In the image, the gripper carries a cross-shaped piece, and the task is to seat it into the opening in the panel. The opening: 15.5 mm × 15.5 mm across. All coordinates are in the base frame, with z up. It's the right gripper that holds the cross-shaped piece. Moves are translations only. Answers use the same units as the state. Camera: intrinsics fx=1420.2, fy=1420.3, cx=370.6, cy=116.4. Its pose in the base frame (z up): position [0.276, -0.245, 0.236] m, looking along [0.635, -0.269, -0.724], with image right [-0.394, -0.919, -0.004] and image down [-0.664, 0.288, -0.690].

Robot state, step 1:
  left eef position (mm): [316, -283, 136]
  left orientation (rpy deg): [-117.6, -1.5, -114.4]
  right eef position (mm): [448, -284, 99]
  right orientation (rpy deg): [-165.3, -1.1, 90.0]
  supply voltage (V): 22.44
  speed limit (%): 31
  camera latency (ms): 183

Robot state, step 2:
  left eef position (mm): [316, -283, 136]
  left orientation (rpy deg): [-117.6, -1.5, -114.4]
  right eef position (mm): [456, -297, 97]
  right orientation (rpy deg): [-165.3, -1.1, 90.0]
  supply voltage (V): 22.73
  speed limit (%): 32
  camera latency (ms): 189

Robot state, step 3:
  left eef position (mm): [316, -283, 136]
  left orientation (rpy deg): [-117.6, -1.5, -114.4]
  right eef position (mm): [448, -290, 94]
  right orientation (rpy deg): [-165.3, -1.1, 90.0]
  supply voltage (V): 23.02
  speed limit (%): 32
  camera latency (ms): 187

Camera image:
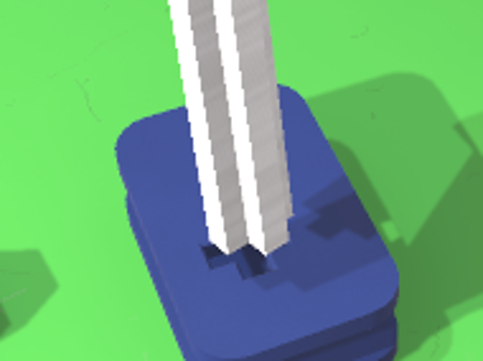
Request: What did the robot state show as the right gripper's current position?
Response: [448, -290, 94]
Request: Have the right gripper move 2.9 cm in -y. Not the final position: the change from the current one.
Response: [0, -29, 0]
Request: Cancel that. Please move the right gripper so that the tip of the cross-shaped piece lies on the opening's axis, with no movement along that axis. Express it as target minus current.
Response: [6, 0, 0]
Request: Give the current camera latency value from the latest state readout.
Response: 187 ms
